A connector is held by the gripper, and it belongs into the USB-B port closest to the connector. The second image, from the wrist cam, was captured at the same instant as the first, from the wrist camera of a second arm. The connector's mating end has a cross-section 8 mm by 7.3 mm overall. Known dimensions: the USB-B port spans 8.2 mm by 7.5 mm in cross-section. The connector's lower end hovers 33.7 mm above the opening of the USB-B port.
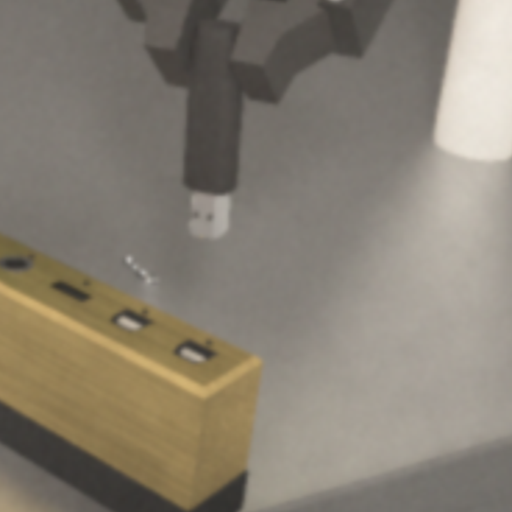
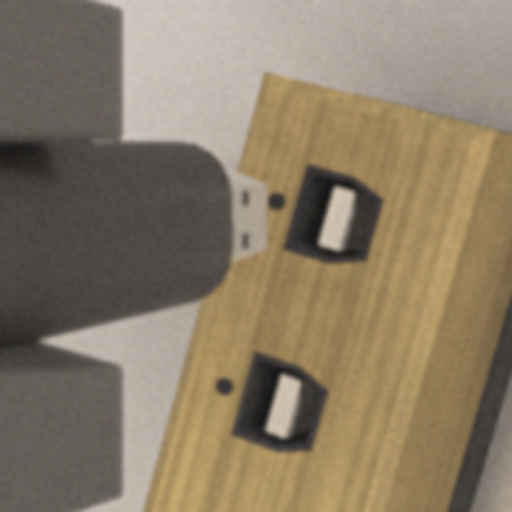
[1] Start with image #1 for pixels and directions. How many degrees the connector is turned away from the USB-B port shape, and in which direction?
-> 15° counterclockwise

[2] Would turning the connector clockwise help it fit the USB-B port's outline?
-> Yes.

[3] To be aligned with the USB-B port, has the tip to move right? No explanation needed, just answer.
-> Yes

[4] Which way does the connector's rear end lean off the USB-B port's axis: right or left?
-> Left

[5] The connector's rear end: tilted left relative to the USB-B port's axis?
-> Yes

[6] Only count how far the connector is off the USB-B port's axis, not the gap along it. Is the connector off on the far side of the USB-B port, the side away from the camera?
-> No

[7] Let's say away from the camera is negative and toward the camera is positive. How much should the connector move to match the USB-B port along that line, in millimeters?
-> -0.7 mm

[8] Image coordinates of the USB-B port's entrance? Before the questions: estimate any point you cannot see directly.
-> (193, 352)

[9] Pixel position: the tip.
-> (207, 232)

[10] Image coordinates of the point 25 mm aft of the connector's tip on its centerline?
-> (213, 135)

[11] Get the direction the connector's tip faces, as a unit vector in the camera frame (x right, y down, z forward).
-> [-0.05, 0.94, 0.33]

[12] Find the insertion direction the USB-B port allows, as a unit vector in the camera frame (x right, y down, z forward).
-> [-0.11, 0.94, 0.34]

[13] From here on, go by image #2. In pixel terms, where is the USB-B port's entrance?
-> (334, 218)

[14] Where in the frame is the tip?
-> (227, 215)

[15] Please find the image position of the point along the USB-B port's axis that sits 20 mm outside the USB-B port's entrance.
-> (271, 214)

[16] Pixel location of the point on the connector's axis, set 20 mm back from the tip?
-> (136, 226)

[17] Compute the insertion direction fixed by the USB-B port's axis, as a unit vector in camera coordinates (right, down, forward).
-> [0.52, 0.05, 0.85]

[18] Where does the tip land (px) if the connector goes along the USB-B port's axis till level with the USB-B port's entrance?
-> (342, 222)

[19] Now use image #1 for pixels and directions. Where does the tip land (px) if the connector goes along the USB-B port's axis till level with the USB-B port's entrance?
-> (191, 353)
